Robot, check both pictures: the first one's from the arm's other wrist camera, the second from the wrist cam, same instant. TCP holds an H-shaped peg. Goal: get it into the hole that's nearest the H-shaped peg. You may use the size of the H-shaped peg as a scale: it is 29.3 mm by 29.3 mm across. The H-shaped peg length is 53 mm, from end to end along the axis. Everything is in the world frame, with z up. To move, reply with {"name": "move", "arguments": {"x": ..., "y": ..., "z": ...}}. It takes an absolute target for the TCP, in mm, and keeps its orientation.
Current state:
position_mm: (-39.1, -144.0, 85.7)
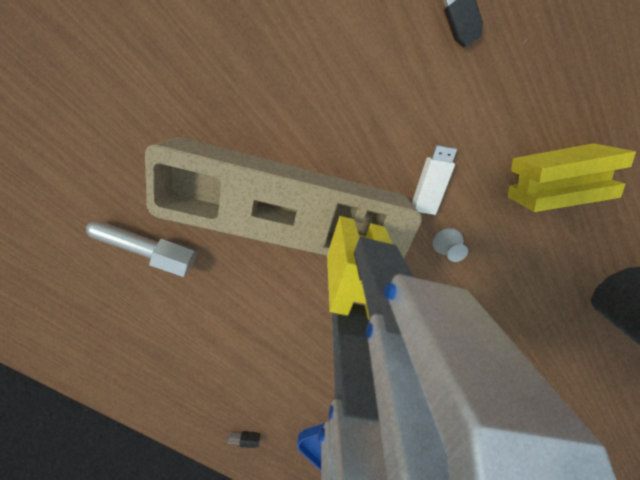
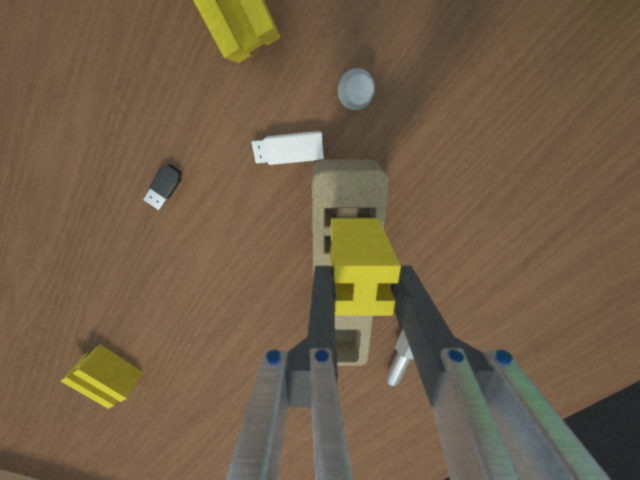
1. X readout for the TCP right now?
-39.1

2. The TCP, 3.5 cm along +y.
{"name": "move", "arguments": {"x": -39.1, "y": -109.0, "z": 85.7}}

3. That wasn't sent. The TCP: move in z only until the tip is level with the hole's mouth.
{"name": "move", "arguments": {"x": -39.1, "y": -144.0, "z": 75.4}}
